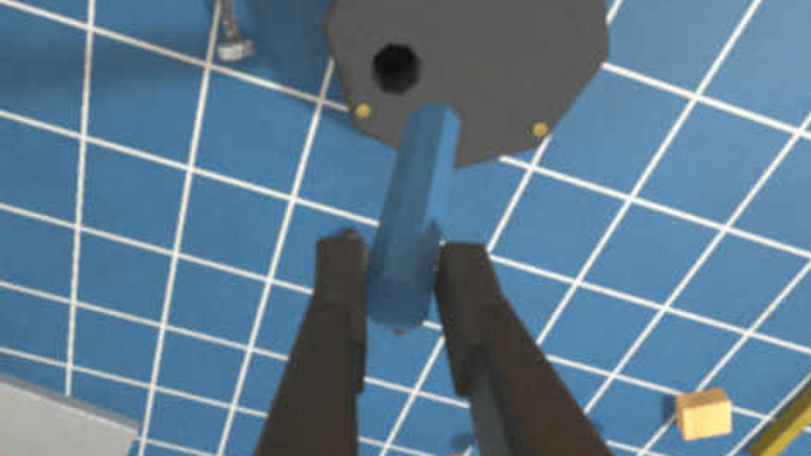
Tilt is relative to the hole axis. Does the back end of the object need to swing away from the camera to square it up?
No
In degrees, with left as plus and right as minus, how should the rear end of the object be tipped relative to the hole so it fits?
-12°
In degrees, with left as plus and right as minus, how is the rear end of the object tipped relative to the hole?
+12°
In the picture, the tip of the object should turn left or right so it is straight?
left
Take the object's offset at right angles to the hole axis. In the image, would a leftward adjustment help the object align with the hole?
Yes
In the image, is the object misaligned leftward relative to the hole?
No
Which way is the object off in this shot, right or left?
It's off to the right.
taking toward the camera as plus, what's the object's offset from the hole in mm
-10.1 mm
